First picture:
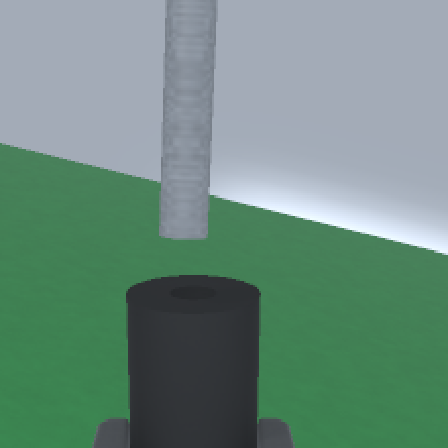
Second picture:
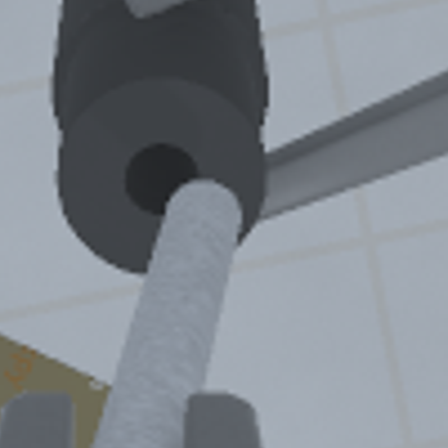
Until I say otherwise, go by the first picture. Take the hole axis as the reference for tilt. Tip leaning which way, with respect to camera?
Toward the camera.

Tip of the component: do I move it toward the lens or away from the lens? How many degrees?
Away from the lens, 6°

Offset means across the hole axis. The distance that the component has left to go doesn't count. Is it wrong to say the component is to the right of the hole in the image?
Yes

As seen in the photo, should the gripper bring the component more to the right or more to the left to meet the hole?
It should bring it more to the right.

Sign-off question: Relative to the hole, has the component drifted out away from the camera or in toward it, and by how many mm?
In toward the camera, 3.5 mm

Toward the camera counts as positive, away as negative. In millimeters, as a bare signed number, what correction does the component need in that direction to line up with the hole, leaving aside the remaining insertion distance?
-3.5

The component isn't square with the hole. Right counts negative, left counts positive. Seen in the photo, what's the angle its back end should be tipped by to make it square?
2°

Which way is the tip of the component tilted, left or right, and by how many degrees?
Left, 2 degrees
